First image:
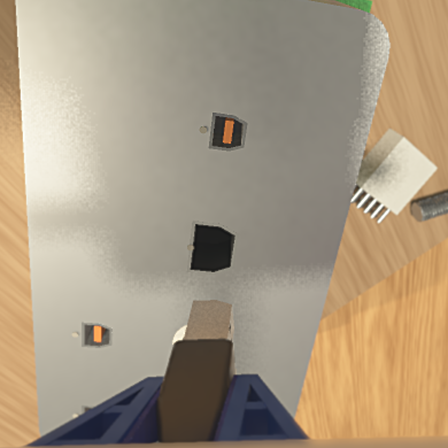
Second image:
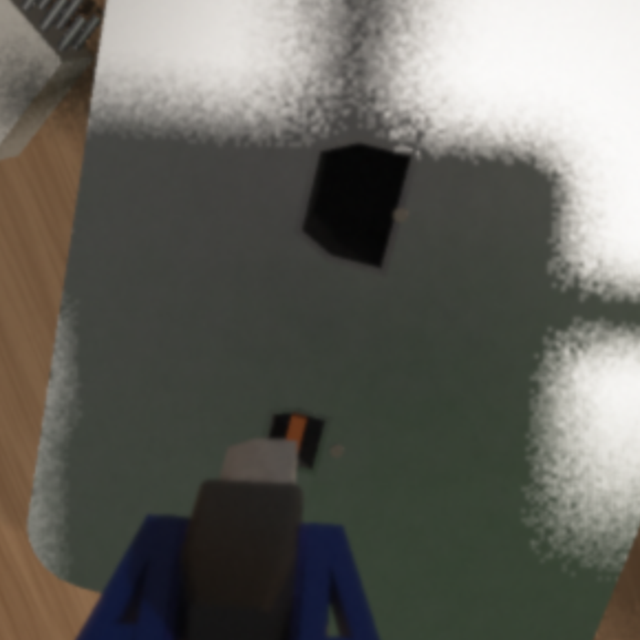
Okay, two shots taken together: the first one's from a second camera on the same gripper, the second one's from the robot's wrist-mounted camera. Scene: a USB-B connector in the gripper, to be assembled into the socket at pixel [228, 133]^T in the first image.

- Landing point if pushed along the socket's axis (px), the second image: (318, 315)
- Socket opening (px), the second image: (293, 438)
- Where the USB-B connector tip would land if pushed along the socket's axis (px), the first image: (222, 199)

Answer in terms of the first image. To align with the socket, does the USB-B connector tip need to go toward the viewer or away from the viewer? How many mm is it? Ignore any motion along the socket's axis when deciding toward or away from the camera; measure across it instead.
Toward, 20 mm

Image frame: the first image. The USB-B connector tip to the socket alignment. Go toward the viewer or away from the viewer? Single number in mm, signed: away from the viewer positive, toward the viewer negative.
-20
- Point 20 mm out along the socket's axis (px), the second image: (273, 499)
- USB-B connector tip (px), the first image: (214, 315)

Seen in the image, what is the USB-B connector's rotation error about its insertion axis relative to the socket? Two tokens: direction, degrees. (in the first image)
anticlockwise 11.6

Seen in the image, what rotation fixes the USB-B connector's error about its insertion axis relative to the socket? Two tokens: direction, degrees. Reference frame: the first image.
clockwise 11.6
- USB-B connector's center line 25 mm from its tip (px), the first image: (194, 428)
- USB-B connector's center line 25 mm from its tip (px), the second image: (236, 601)
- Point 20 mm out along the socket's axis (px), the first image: (226, 160)
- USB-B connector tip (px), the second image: (262, 471)
